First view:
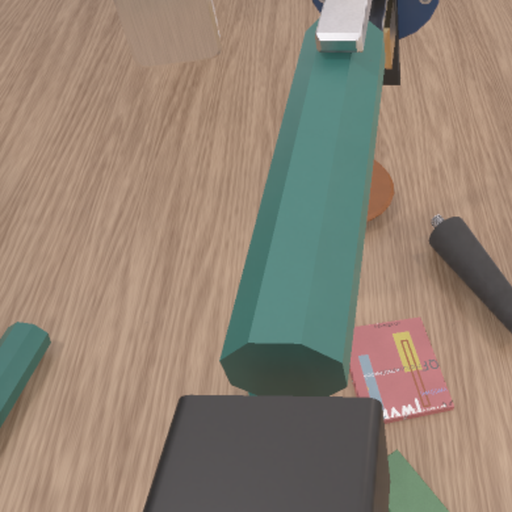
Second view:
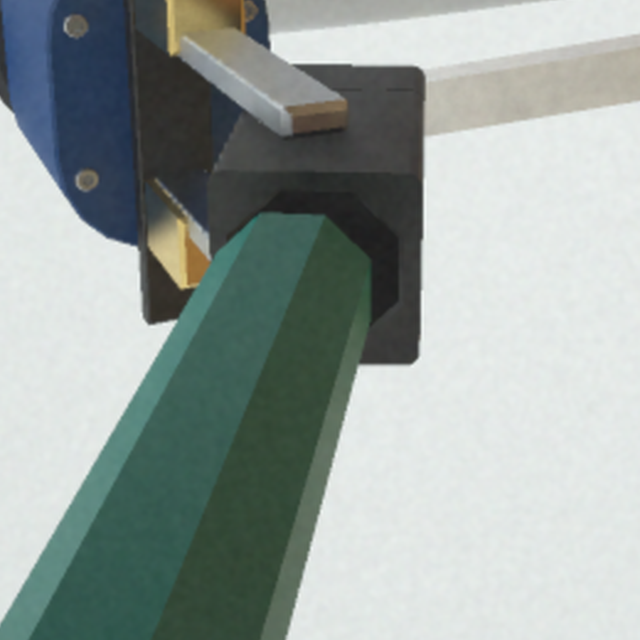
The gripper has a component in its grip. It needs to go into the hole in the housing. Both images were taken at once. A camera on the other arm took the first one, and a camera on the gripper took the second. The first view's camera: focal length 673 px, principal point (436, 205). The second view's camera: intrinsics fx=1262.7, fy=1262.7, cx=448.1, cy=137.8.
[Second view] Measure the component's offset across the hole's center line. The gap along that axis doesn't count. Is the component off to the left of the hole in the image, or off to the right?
It's off to the left.
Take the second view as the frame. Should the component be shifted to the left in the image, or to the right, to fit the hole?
It should be shifted to the right.
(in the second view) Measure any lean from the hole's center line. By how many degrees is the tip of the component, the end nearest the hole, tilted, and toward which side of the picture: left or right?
4° to the right
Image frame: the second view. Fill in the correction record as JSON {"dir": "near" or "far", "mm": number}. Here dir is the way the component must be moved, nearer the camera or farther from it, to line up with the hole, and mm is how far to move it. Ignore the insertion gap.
{"dir": "far", "mm": 2.7}
